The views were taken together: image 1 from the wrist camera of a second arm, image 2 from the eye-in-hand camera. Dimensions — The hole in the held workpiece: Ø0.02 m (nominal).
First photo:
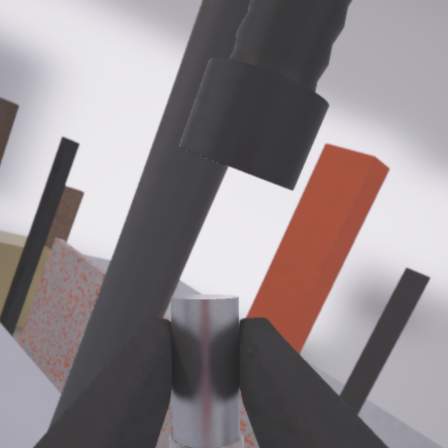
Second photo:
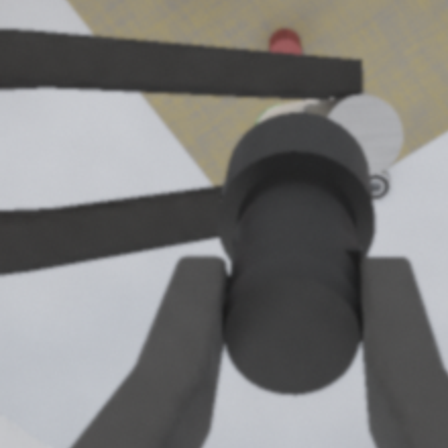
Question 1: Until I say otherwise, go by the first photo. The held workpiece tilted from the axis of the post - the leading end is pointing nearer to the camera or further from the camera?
further
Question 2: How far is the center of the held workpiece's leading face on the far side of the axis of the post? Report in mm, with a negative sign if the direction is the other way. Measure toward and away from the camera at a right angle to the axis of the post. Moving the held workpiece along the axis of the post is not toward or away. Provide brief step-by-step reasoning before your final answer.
The first photo: leading end at (236, 169), post at (204, 296)
The second photo: leading end at (298, 178), post at (363, 135)
Let g be the gap along the axis, d the offset away from the first photo's camera, and s the offset to the right in the first photo
s ≈ 8.4 mm
In the first photo it looks 30.2 mm out along the axis: 1.0 g + 0.07 d = 30.2
In the second photo it looks -13.1 mm out along the axis: 0.23 g + 0.97 d + 0.02 s = -13.1
Solving: g = 31.7 mm, d = -21.2 mm
So: -21.2
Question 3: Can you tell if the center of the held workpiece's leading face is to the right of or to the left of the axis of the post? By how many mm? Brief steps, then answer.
Leading end at (236, 169), post at (204, 296)
Gap along the axis ≈ 31.8 mm
Pushed straight on, it lands at (236, 302)
Its miss has a component of 31.7 px to the right
Scale that way ≈ 3.8 px/mm
Offset = 31.7 / 3.8 = 8.3 mm
So: 8.3 mm right
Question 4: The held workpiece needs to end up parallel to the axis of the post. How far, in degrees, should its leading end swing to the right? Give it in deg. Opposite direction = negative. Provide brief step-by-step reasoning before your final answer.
Leading end at (236, 169)
30 mm back along its center line: (286, 39)
If it were straight, that would be at (235, 39)
The difference has a component of 49.2 px to the right
At about 4.42 px/mm, that's 49.2 / 4.42 = 11.1 mm
Its back end leans asin(11.1 / 30) = 22° that way, so its leading end points to the left
So: 22
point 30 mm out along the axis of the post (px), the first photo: (203, 190)
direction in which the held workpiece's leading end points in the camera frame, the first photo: [-0.35, 0.90, 0.26]
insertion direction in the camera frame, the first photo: [0.01, 1.00, 0.07]
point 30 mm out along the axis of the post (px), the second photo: (396, 136)
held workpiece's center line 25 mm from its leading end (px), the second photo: (296, 237)
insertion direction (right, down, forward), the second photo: [-0.18, 0.07, 0.98]
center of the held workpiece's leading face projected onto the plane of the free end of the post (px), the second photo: (276, 172)
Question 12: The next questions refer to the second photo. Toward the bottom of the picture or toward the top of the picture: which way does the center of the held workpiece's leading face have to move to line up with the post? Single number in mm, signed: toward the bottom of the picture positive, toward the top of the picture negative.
-8.6
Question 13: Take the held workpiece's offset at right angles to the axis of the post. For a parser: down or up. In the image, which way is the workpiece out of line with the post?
down
